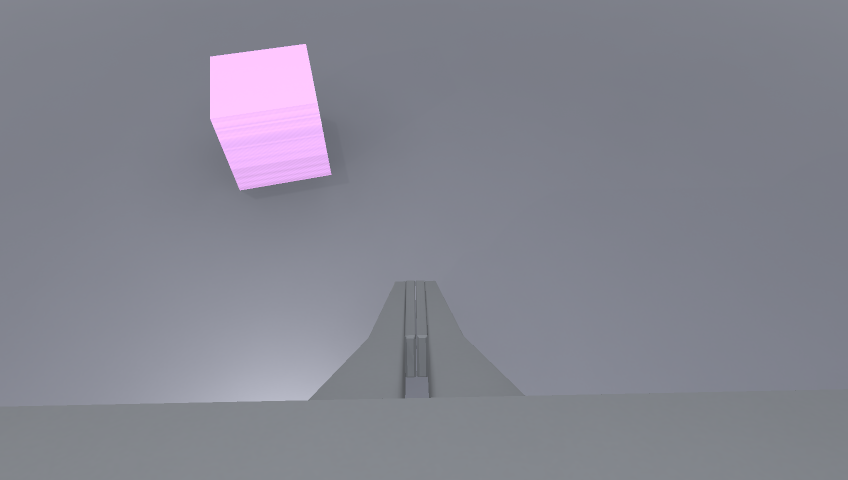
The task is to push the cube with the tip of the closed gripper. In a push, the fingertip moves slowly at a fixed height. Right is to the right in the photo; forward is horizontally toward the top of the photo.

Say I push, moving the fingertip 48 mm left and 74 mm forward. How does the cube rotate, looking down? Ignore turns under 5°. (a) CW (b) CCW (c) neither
b
